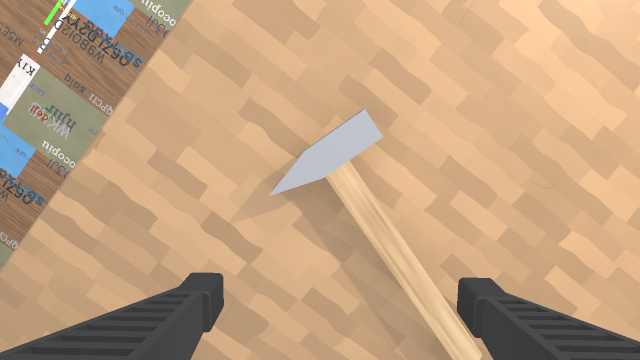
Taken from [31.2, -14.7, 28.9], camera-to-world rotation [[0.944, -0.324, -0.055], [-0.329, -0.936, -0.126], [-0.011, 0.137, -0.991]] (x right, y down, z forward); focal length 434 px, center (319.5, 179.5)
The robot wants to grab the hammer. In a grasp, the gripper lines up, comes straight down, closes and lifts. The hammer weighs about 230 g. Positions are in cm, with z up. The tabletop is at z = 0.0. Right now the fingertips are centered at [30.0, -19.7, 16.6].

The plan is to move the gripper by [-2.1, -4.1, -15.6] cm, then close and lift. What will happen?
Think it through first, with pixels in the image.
Open fingertips: [270, 264] and [373, 266]
Their height above the table: 1.0 cm
Way in: a finger hits the hammer at [388, 261].
Answer: A finger hits the hammer on the way in.
